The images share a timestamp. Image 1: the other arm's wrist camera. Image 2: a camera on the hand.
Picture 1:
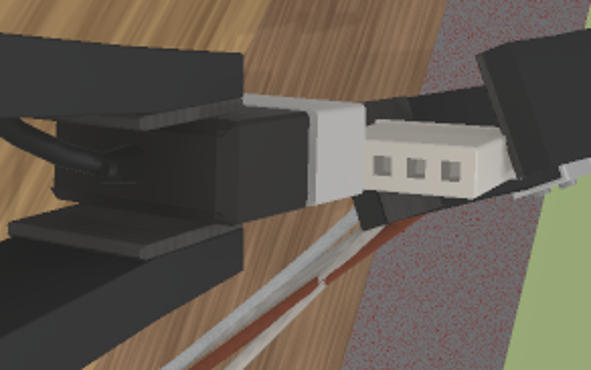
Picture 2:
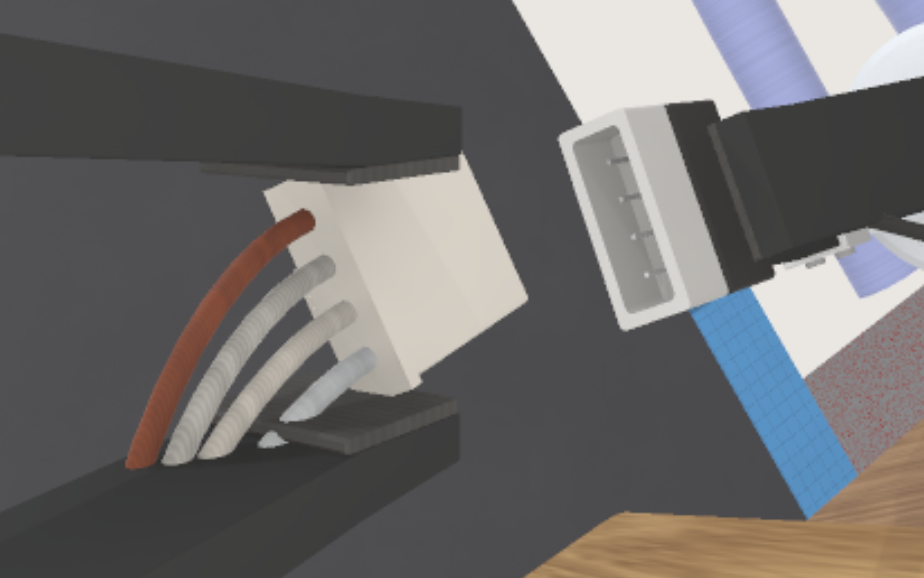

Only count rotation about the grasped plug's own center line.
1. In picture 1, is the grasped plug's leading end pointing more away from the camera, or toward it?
toward

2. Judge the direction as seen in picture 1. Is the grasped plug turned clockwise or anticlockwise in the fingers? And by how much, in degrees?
clockwise, 23°

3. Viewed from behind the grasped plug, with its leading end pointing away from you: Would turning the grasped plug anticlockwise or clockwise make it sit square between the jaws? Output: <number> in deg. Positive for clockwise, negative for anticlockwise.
23

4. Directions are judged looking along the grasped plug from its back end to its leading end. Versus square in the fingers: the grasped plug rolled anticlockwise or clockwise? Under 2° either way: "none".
anticlockwise
